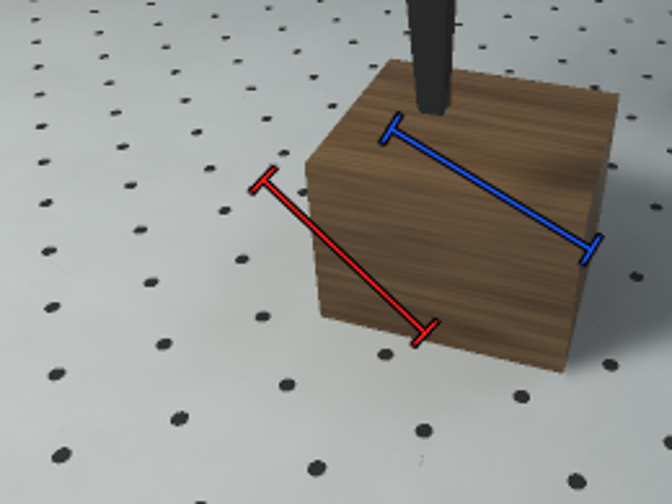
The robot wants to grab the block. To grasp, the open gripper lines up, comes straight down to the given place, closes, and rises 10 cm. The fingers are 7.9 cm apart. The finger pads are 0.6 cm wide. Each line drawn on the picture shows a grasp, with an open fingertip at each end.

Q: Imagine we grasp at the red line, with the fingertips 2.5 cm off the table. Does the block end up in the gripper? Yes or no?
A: No
